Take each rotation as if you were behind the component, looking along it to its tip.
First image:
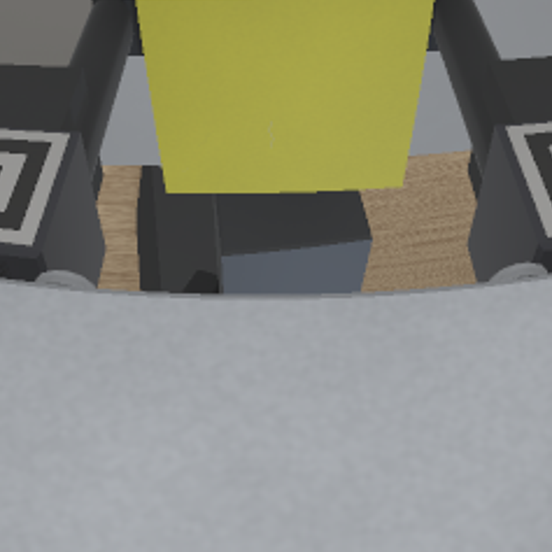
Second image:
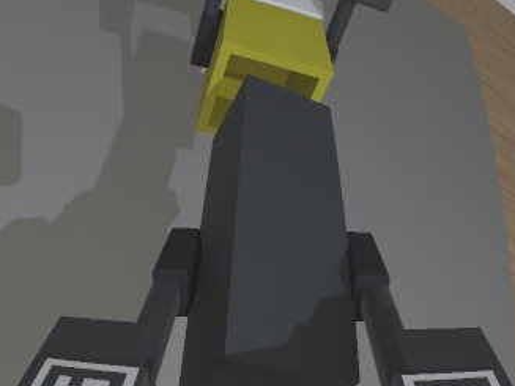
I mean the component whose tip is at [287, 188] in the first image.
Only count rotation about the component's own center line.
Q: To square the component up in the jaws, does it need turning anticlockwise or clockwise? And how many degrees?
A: Anticlockwise, 24.7 degrees

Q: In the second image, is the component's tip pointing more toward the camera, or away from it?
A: Away

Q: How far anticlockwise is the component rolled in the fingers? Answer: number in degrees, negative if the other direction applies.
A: -24.7
